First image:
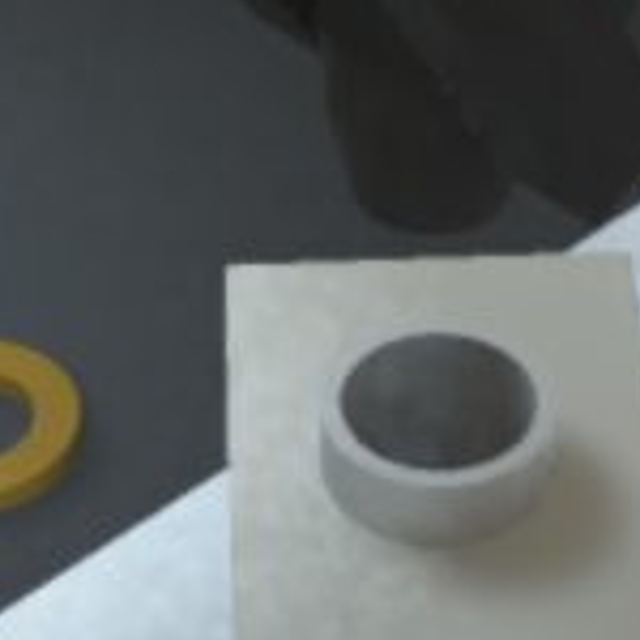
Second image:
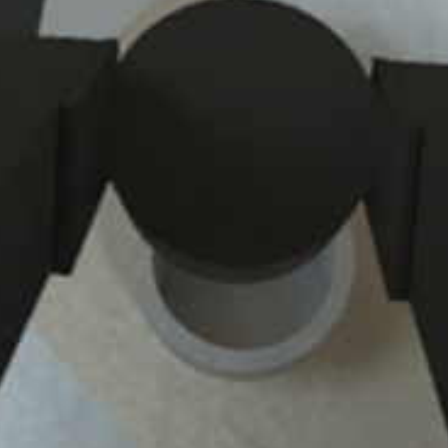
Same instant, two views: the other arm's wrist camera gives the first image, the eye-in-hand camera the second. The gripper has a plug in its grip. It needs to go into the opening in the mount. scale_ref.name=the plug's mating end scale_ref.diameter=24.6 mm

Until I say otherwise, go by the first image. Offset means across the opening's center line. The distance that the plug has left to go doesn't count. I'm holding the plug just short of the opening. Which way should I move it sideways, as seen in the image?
Right.
